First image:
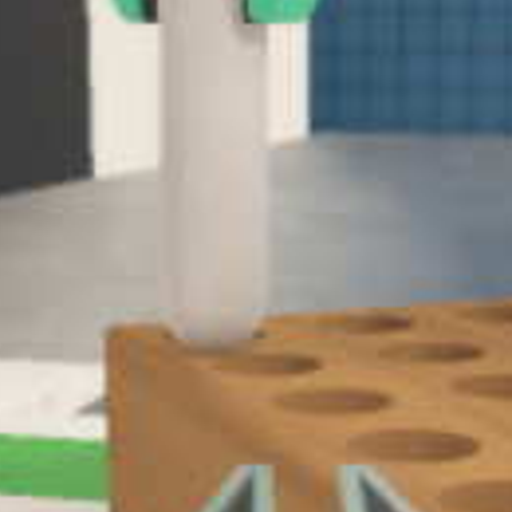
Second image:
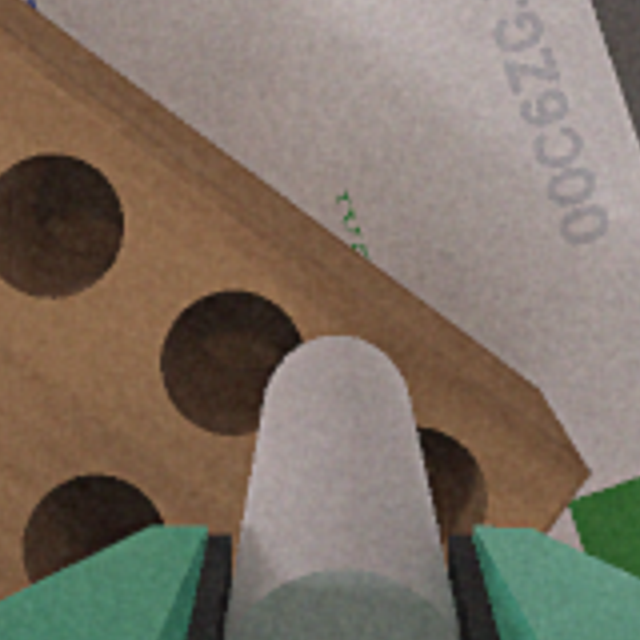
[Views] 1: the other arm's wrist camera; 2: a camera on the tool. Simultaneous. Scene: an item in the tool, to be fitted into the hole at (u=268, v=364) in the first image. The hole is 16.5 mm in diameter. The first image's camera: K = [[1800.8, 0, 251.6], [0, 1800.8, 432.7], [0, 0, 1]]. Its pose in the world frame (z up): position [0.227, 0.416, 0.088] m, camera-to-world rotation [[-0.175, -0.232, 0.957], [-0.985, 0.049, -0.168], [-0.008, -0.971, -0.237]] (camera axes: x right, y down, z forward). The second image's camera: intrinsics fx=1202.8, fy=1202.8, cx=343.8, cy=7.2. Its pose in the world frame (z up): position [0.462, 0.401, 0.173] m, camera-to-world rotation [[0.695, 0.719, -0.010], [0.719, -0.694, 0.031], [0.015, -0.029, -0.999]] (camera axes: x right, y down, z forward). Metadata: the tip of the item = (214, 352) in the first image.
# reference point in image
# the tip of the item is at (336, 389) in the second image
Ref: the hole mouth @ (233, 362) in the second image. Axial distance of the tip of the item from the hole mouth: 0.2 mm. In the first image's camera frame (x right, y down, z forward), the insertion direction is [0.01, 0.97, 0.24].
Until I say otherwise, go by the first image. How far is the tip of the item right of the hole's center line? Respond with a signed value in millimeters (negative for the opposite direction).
-8.0
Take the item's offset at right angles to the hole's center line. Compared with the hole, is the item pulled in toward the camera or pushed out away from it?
Pushed out
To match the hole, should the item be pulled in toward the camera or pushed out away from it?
Pulled in
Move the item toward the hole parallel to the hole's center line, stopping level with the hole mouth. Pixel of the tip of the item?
(214, 353)
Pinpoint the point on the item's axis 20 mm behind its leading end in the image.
(213, 219)
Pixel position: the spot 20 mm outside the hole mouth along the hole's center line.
(267, 228)
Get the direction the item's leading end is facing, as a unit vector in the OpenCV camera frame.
[0.00, 0.97, 0.23]
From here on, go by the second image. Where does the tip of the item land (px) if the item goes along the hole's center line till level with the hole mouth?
(336, 389)
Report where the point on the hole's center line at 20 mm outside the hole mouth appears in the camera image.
(217, 417)
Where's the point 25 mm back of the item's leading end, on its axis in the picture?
(338, 470)
